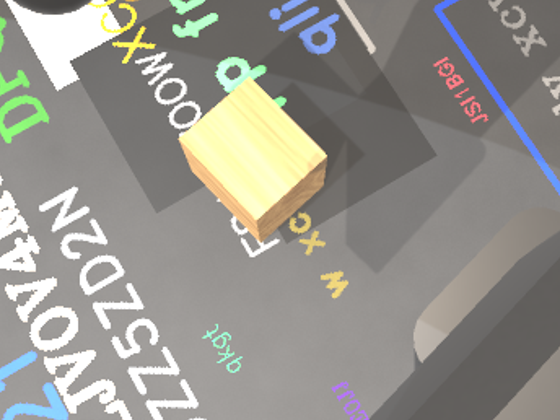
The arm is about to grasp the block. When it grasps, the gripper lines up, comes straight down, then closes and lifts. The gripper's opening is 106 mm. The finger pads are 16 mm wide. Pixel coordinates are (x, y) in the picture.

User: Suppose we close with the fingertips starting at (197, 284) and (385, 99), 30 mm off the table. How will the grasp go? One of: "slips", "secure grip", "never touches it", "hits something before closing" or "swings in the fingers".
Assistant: secure grip
